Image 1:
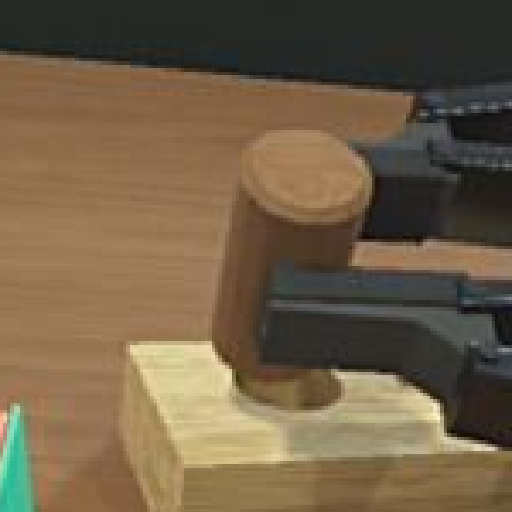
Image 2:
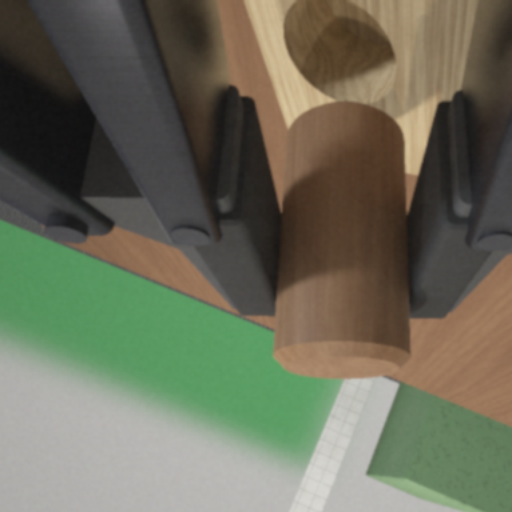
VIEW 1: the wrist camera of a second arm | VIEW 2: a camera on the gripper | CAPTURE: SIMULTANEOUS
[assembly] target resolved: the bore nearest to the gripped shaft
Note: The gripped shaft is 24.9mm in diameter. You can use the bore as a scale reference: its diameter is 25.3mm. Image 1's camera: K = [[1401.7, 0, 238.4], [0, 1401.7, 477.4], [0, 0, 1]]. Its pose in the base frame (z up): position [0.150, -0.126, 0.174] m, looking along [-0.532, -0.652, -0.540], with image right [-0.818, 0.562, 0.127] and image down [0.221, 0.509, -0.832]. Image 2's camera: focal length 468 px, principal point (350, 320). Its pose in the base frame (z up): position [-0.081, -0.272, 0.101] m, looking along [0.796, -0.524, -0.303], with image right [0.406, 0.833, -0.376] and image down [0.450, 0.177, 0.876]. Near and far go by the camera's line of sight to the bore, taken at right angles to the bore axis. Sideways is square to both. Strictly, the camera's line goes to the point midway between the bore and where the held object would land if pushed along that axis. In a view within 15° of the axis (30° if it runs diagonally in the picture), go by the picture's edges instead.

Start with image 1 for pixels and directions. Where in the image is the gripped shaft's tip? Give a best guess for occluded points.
(266, 344)
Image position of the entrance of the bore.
(287, 382)
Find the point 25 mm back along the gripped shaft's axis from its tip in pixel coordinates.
(285, 262)
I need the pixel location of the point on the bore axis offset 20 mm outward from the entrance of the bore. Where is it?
(300, 301)
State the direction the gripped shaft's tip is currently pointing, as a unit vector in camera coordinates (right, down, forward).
[-0.14, 0.57, 0.81]
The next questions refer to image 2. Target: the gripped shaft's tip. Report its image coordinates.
(345, 137)
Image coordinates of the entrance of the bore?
(338, 55)
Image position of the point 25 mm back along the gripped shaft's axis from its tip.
(343, 243)
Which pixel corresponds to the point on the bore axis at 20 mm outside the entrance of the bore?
(299, 127)
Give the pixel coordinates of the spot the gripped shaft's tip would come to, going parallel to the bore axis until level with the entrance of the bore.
(367, 93)
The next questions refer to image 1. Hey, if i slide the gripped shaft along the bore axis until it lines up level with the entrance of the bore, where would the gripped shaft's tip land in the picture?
(258, 395)
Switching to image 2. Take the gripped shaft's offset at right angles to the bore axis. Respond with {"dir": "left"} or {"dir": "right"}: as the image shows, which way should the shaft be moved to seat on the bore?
{"dir": "left"}
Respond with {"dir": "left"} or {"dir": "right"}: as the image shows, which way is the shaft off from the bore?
{"dir": "right"}
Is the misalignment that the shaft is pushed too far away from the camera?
Yes
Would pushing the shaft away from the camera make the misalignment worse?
Yes
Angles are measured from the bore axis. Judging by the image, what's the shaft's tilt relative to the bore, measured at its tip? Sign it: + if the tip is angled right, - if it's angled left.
-21°
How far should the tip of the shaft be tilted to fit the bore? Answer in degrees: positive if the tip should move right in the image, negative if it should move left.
+21°
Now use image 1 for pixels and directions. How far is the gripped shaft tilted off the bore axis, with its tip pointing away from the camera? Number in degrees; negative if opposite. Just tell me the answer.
21
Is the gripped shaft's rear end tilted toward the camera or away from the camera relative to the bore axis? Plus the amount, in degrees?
toward, 21 degrees
